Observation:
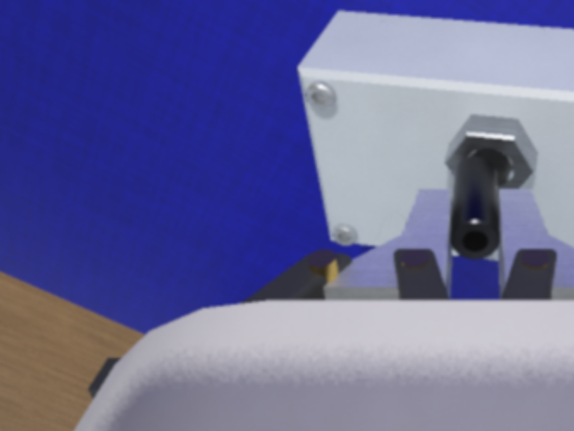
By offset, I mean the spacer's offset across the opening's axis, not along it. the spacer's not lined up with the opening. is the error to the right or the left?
to the left
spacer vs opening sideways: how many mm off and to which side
2.8 mm, left
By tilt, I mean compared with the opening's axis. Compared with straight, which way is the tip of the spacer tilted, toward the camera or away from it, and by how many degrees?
Away from the camera, 9.3°
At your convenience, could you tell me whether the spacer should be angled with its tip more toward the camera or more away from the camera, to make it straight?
Toward
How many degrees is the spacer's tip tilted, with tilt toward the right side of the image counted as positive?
-7.0°
